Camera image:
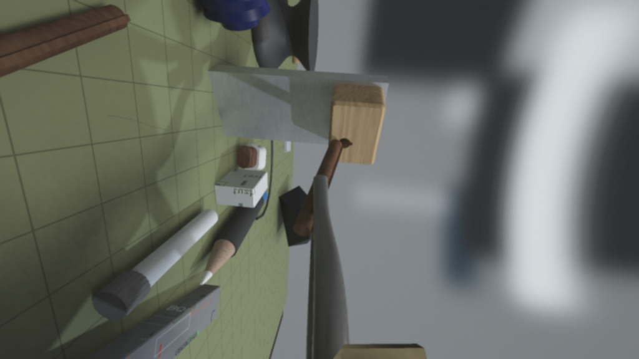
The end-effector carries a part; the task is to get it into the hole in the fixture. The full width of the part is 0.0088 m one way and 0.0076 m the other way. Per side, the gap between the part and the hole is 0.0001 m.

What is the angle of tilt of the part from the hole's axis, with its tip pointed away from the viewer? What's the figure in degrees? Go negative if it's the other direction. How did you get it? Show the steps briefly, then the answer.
Tip at x=335, y=144
50 mm back along its center line: x=314, y=197
If it were straight, that would be at x=329, y=205
The difference has a component of 5.3 px toward the viewer
At about 1.38 px/mm, that's 5.3 / 1.38 = 3.8 mm
Its back end leans asin(3.8 / 50) = 4° that way, so its tip points away from the viewer
Answer: 4

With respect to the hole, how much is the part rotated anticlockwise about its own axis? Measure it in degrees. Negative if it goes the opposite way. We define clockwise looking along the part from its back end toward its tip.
-9

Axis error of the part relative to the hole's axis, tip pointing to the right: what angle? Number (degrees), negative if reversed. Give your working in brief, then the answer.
Tip at x=335, y=144
50 mm back along its center line: x=314, y=197
If it were straight, that would be at x=329, y=205
The difference has a component of 15.0 px to the left
At about 2.07 px/mm, that's 15.0 / 2.07 = 7.2 mm
Its back end leans asin(7.2 / 50) = 8° that way, so its tip points to the right
Answer: 8
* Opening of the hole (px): x=344, y=143
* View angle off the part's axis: 33°
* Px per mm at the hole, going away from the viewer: 1.3
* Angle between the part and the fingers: 18°
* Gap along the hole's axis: 2.2 mm
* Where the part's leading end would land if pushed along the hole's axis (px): x=336, y=142
